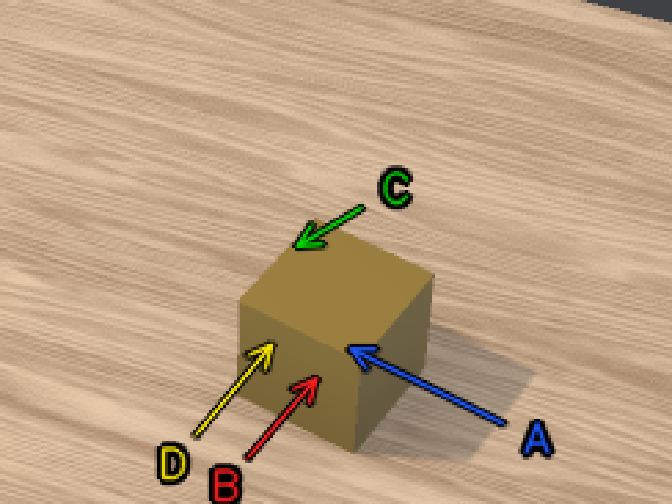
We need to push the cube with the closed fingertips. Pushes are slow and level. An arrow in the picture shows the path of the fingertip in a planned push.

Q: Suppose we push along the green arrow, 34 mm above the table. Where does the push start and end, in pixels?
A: From (361, 207) to (298, 246)

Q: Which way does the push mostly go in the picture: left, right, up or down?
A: left

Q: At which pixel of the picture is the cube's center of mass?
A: (334, 335)

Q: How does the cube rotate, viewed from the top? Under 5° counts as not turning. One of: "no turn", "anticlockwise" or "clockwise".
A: anticlockwise
